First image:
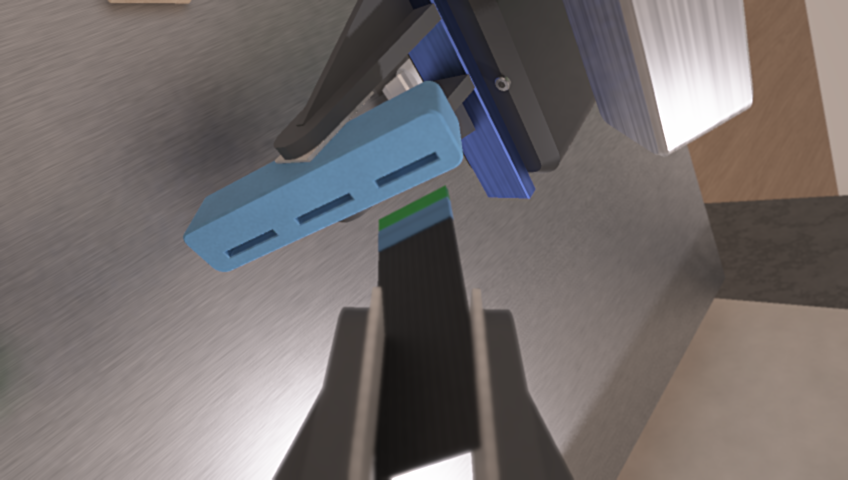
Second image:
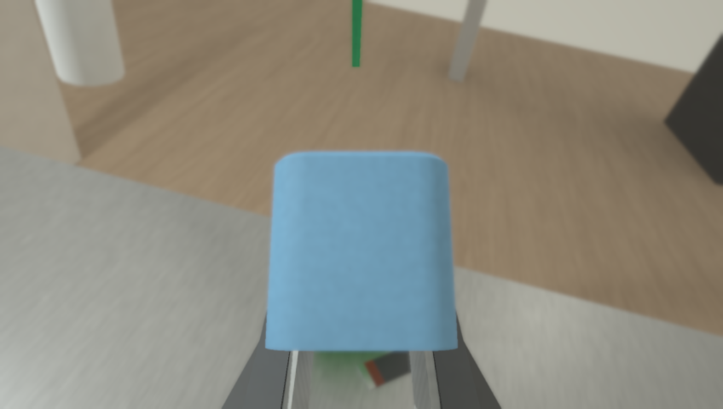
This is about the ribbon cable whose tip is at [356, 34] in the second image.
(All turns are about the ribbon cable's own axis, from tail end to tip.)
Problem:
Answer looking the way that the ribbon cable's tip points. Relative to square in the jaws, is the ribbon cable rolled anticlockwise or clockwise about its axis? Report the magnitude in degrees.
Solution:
anticlockwise, 30.3 degrees
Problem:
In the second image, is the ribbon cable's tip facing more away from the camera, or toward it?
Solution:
toward
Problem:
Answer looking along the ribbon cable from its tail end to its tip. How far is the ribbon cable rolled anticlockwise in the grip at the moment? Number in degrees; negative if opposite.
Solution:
30.3
